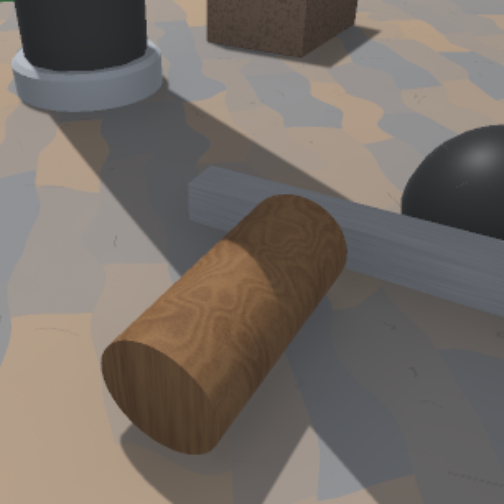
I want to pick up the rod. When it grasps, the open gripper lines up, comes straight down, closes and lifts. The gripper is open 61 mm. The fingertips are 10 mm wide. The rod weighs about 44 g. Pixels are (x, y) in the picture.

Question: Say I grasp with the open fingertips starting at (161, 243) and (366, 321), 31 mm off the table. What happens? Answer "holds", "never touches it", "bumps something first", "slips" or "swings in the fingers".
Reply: slips
